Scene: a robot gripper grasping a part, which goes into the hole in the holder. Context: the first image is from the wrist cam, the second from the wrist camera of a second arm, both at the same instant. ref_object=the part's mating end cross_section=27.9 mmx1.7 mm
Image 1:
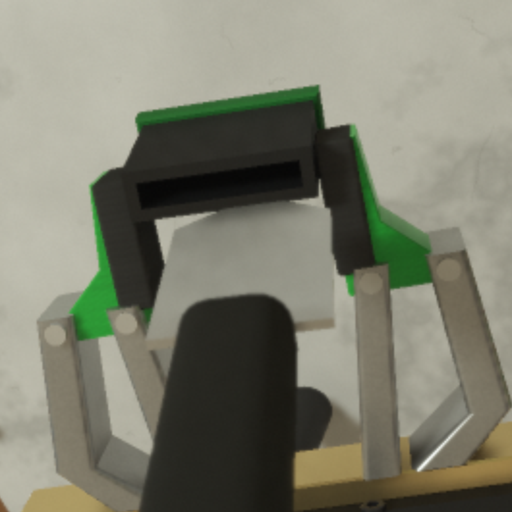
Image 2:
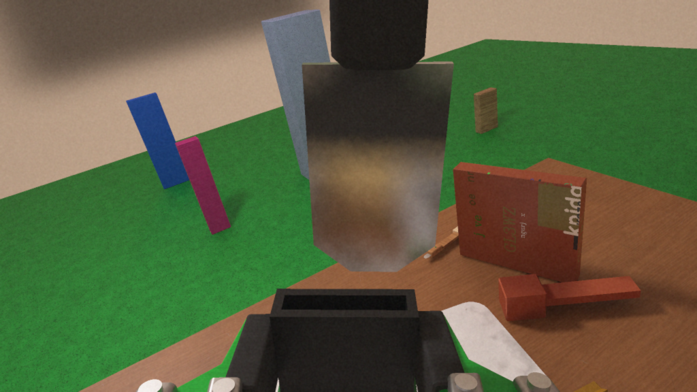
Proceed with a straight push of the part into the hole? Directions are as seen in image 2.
Not yet. Move the part 7 mm left and 1 mm farther from the camera. Then push it straight in.
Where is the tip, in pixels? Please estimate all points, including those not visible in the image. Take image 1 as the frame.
[254, 206]
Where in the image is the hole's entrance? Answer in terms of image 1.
[219, 185]
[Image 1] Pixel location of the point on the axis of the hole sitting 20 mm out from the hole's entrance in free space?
[209, 224]
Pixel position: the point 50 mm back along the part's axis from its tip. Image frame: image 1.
[238, 337]
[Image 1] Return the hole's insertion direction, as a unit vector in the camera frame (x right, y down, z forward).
[0.10, -0.39, 0.91]
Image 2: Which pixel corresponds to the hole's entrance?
[344, 302]
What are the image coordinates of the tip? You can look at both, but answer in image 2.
[373, 270]
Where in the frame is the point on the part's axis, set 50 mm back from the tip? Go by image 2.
[377, 57]
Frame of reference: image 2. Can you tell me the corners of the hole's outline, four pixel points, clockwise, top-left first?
[284, 294], [405, 295], [407, 310], [281, 309]
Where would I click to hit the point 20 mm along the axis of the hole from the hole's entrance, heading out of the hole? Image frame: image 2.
[342, 237]
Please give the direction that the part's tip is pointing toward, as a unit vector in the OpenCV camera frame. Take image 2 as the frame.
[0.01, 0.87, 0.49]
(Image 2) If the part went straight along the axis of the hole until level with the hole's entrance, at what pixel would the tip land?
[373, 305]
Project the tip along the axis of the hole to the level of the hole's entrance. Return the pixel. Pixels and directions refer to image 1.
[257, 185]
